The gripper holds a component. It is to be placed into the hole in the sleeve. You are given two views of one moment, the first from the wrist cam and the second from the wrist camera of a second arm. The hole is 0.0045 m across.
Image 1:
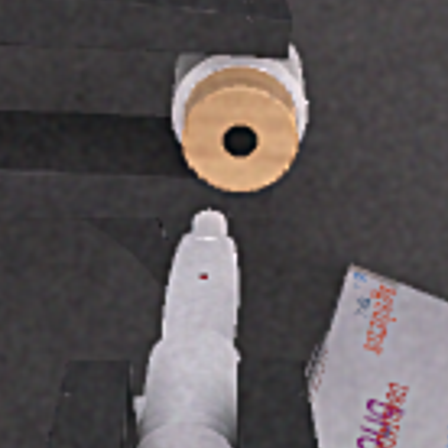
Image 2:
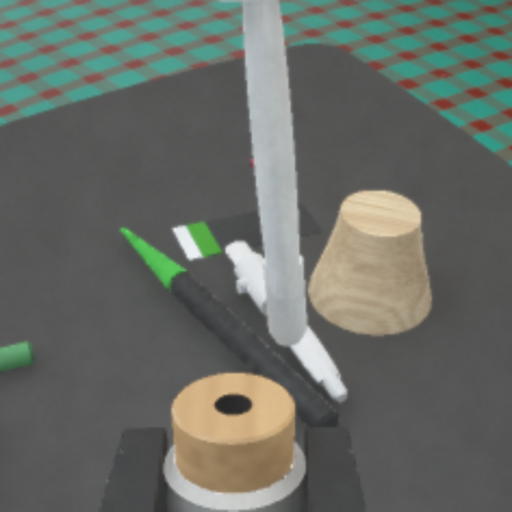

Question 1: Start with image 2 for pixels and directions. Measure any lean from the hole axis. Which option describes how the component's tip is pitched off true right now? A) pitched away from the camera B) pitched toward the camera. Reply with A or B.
A

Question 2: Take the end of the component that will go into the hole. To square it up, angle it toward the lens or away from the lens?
Toward the lens

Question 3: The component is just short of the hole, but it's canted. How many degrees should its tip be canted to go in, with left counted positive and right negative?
+5°

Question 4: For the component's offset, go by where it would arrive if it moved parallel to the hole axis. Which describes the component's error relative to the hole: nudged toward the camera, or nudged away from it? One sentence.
It's nudged toward the camera.

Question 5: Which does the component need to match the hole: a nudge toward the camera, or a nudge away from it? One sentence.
It needs a nudge away from the camera.

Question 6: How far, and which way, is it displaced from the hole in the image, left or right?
6.2 mm right

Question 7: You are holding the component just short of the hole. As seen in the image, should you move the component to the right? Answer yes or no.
No
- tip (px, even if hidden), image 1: [210, 222]
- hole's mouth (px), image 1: [240, 141]
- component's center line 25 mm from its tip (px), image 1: [200, 312]
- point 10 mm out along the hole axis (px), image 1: [241, 174]
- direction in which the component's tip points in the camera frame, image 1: [0.03, -0.57, 0.82]
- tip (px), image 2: [288, 338]
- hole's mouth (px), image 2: [233, 404]
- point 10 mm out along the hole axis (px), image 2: [231, 329]
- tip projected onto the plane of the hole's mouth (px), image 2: [287, 420]
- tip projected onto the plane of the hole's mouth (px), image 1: [210, 183]

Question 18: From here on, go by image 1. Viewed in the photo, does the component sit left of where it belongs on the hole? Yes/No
Yes
